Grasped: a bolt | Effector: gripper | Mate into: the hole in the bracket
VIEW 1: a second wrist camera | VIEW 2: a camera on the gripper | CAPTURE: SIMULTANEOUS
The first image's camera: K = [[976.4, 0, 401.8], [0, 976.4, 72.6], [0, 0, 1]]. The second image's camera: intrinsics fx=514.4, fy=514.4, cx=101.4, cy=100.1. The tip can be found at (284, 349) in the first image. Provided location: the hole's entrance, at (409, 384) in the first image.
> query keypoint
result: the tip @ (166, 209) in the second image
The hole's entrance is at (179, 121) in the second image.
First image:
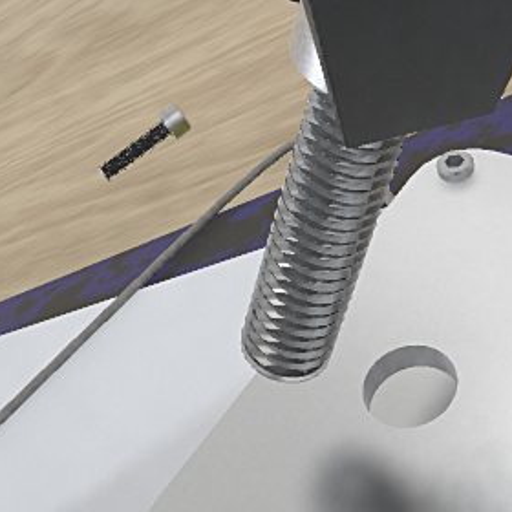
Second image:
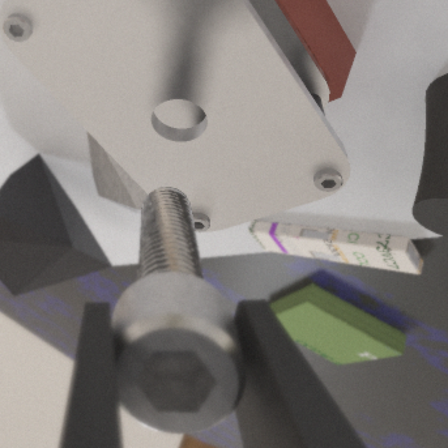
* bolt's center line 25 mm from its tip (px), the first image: (342, 165)
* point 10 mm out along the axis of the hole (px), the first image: (394, 329)
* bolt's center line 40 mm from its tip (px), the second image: (173, 345)
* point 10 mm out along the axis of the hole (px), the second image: (176, 156)
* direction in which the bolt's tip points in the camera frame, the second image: [0.10, -0.21, 0.97]
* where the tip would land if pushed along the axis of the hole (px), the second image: (171, 161)
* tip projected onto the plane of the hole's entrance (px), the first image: (313, 421)
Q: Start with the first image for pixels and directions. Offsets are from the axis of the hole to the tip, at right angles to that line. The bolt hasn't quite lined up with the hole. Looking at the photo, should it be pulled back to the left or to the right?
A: It should be pulled back to the right.
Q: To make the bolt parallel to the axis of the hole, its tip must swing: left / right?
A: right
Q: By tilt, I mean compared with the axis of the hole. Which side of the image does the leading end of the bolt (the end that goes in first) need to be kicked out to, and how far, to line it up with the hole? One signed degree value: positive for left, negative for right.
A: -27°
